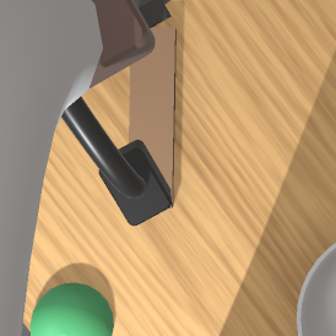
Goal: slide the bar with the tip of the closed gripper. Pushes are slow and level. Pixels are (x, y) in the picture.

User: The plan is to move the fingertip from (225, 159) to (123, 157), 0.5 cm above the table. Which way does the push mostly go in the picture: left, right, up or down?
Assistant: left

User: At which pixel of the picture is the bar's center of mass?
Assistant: (152, 117)

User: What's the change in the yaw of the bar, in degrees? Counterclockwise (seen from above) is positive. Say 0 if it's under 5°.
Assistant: -33
